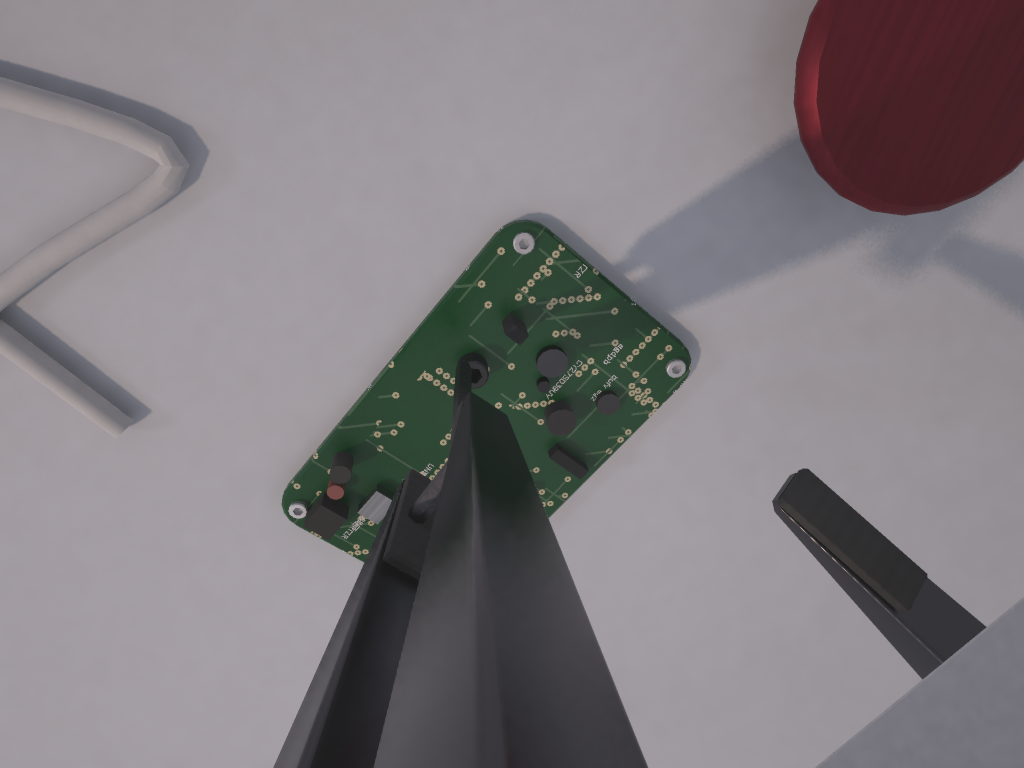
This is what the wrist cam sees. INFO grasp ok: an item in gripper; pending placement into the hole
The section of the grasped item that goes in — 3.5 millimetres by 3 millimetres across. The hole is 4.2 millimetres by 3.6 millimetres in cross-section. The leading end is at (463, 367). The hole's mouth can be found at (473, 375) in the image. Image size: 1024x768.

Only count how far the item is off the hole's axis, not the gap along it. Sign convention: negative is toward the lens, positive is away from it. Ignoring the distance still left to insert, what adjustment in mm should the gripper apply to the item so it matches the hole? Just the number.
5
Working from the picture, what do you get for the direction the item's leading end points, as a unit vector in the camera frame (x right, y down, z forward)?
[-0.04, -0.43, 0.90]
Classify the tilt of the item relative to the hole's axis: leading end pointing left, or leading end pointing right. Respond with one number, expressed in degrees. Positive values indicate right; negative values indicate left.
+3
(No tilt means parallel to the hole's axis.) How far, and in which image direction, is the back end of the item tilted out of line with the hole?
3° to the left
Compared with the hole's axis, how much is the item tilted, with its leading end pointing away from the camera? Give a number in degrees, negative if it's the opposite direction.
+1
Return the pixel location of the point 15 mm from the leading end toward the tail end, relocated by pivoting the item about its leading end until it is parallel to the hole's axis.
(466, 399)
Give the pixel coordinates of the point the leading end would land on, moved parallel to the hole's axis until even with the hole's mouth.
(462, 356)
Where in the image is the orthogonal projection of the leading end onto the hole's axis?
(474, 388)
